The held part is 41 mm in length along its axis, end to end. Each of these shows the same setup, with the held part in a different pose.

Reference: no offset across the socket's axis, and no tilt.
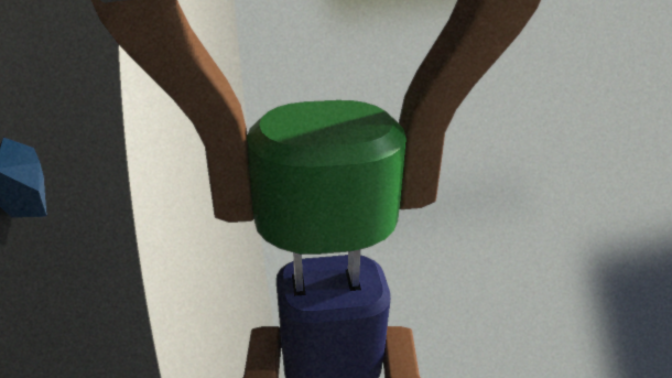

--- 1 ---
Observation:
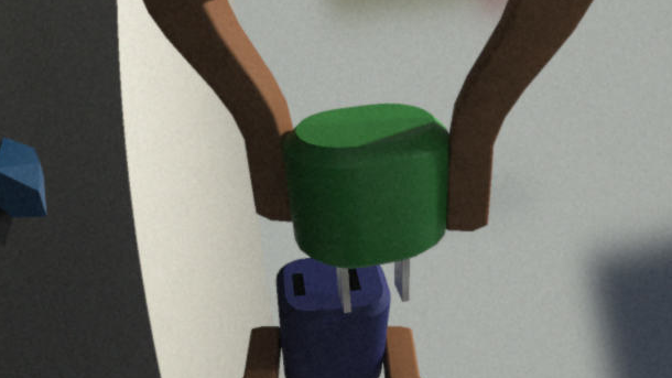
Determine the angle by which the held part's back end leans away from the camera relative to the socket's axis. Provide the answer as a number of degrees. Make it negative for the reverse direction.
4.9

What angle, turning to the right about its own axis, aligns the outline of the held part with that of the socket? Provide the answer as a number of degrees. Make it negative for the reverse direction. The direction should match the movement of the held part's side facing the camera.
-2.2

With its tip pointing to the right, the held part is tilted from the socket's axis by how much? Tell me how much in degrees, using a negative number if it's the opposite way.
5.1

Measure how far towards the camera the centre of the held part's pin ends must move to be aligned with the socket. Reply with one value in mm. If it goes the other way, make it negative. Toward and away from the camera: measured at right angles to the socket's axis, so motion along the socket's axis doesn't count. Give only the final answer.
-7.6

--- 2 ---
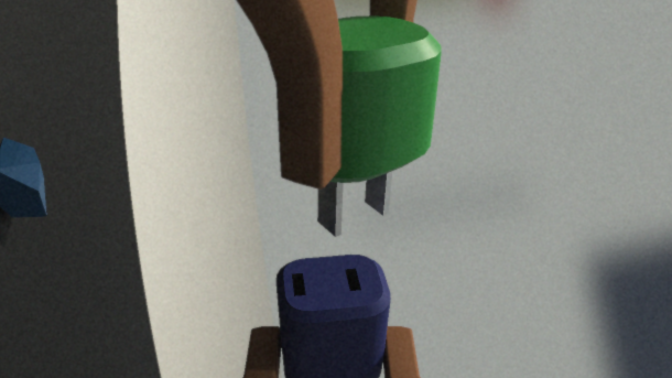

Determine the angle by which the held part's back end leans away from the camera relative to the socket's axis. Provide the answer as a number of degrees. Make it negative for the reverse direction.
0.4

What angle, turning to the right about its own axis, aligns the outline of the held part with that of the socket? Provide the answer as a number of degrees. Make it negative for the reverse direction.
-27.9

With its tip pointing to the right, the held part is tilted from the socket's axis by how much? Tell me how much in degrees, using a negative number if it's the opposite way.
-0.6

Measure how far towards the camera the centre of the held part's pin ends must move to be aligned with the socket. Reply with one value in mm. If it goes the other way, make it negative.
1.2

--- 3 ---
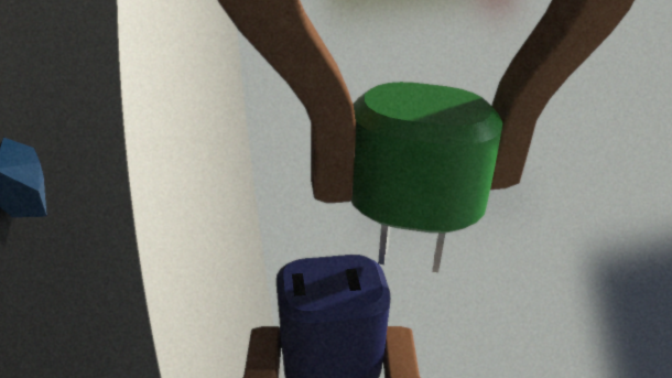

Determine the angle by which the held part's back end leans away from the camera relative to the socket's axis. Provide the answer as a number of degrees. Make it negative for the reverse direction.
0.0

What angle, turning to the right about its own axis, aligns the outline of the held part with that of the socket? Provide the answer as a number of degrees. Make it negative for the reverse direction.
21.7

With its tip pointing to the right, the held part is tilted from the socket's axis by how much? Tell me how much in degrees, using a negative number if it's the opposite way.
0.0

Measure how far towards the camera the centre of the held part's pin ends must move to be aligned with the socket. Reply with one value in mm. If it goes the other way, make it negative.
6.0

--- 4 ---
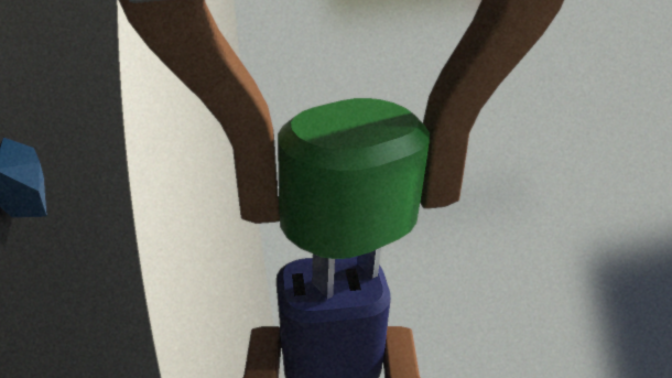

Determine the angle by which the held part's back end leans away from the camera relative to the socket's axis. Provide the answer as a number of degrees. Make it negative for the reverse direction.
0.4

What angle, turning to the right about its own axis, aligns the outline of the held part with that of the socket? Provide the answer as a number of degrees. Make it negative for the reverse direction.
-26.1

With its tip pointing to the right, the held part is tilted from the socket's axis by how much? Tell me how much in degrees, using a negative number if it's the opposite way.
-1.5

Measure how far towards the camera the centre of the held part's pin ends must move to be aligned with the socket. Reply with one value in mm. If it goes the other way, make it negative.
0.2

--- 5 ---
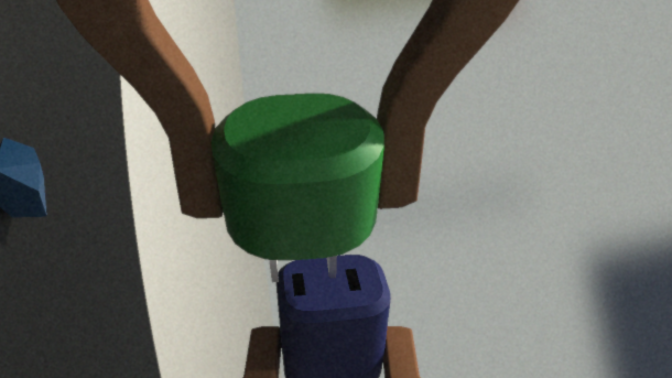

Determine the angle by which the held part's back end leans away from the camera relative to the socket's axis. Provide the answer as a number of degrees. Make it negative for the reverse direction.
-10.2

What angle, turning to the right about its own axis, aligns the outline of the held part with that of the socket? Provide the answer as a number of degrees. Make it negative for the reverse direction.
1.7

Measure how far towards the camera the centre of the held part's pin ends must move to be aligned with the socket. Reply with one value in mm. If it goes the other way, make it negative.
-0.7

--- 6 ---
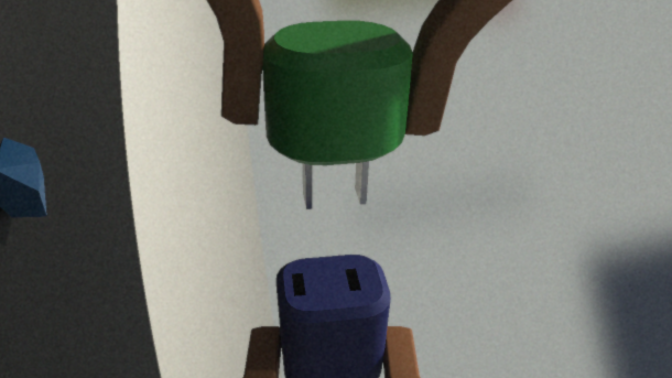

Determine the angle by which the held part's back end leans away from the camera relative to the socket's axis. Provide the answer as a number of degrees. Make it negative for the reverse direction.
-2.8

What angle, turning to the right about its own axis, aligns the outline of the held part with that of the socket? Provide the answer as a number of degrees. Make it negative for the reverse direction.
-1.3

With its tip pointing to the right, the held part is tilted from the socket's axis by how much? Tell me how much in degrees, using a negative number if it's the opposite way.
-0.3

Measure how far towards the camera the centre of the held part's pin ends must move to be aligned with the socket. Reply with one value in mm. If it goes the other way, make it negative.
13.9

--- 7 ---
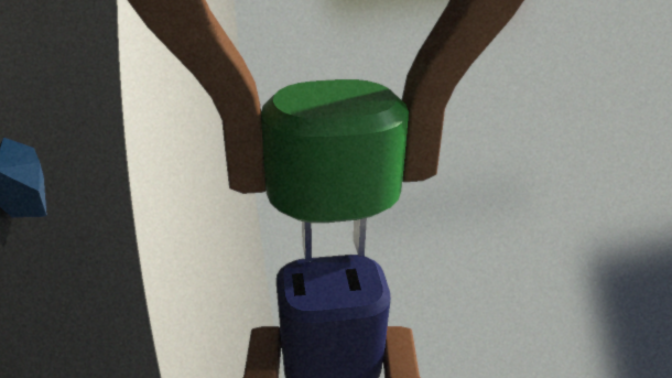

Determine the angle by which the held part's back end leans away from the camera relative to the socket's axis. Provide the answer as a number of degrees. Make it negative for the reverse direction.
0.0

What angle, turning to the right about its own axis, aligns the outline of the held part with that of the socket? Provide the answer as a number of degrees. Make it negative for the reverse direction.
-2.0

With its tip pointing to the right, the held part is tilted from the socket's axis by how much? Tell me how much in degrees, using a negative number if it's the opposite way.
0.0

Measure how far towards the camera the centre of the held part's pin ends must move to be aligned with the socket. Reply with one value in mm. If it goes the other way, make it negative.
9.1
